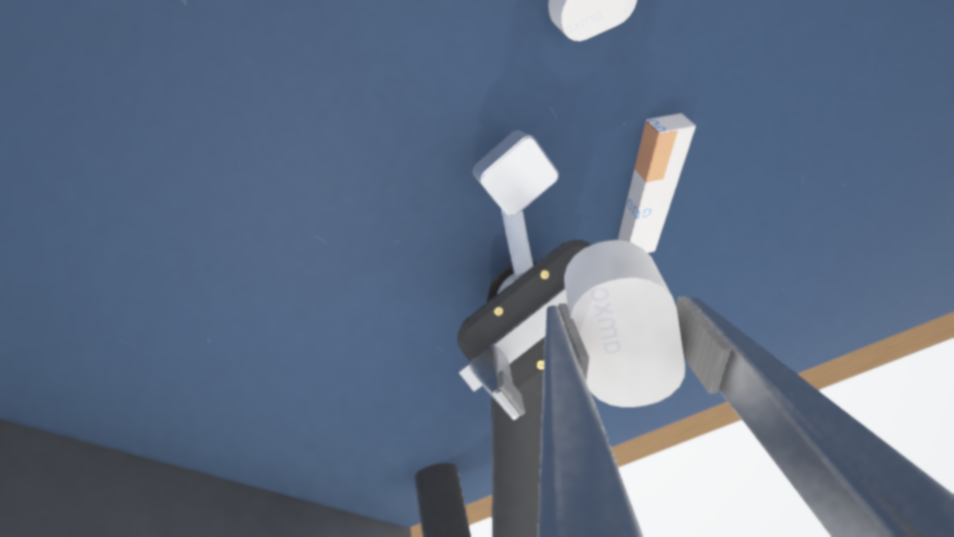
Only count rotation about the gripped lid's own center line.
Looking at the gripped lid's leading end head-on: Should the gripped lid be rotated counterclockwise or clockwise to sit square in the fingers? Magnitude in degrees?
17 degrees counterclockwise
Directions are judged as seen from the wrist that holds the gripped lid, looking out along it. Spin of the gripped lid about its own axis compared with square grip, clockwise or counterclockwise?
counterclockwise
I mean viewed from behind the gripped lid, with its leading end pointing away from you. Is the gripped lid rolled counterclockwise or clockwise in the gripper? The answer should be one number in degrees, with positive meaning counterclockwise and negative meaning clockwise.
17
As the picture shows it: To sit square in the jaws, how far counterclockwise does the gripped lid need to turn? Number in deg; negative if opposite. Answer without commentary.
-17
